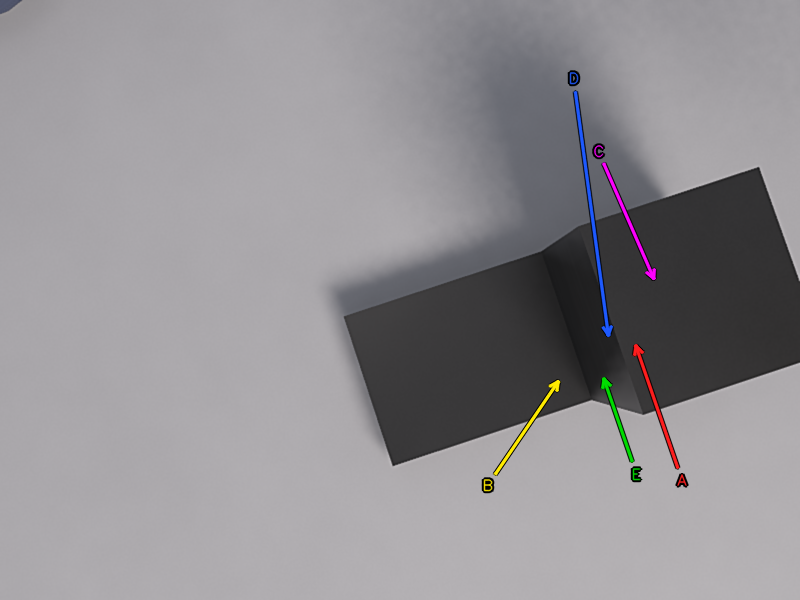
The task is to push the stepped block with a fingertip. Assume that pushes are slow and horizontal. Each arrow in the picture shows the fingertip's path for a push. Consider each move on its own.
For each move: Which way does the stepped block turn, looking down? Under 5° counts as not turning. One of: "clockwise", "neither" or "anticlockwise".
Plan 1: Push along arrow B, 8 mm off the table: clockwise
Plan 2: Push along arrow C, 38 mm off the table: clockwise
